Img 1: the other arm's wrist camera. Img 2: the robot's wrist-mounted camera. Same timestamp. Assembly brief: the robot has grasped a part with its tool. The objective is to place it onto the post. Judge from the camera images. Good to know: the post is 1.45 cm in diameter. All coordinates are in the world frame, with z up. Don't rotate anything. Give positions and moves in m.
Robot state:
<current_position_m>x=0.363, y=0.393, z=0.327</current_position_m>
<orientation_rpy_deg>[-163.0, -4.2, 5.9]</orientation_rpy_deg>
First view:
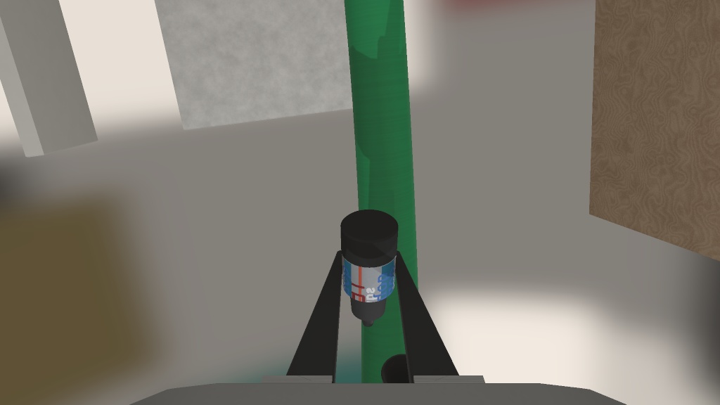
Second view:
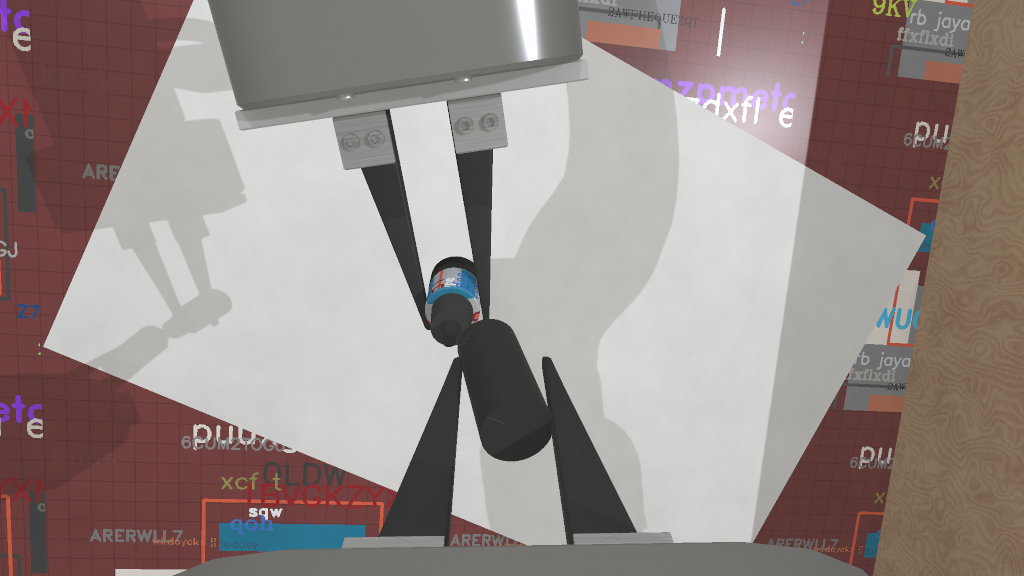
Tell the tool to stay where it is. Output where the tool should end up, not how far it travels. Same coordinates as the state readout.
x=0.363, y=0.393, z=0.327
